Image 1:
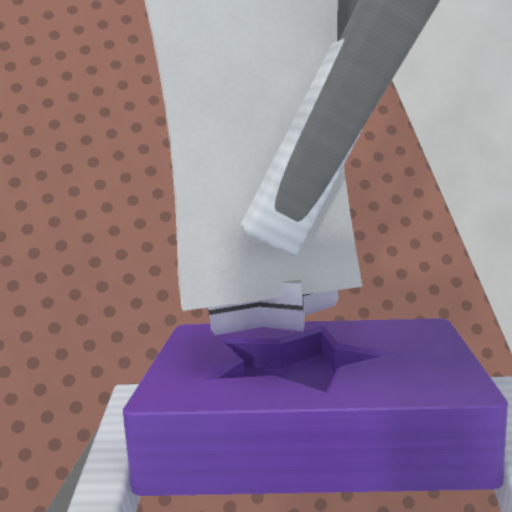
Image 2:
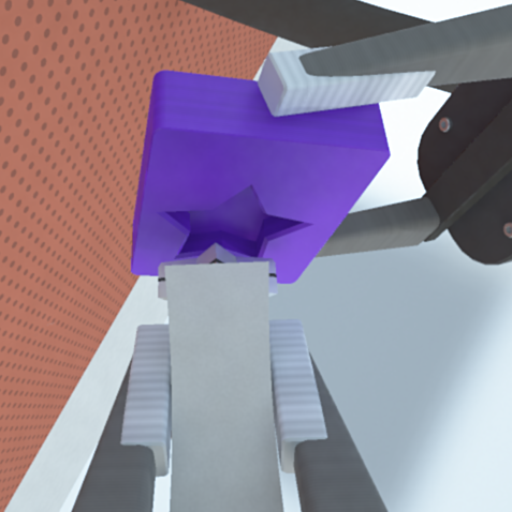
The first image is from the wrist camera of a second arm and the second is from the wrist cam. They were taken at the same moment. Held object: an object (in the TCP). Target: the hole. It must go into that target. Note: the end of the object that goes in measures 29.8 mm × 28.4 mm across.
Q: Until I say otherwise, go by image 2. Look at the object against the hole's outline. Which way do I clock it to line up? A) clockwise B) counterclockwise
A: A
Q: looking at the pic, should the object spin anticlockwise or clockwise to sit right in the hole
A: clockwise
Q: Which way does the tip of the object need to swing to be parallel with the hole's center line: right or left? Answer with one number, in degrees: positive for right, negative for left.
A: 0
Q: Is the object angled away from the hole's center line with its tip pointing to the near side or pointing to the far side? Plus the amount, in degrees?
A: near side, 3°
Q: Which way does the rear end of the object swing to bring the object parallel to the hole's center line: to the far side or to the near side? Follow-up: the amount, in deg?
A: near side, 3°
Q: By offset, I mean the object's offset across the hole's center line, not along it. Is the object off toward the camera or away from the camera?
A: away from the camera
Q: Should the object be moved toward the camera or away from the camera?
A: toward the camera
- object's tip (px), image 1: (267, 314)
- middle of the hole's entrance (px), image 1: (294, 355)
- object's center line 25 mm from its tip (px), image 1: (256, 197)
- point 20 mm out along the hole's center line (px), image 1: (291, 262)
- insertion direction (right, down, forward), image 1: [0.03, 0.97, 0.26]
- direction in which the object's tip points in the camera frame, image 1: [0.08, 0.96, 0.27]
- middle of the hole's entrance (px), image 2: (231, 231)
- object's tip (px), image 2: (216, 267)
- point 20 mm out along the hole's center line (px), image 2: (234, 301)
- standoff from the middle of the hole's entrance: 0.0081 m
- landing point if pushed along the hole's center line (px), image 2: (215, 240)
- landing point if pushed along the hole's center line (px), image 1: (269, 350)
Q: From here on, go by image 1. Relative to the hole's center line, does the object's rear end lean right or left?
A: left
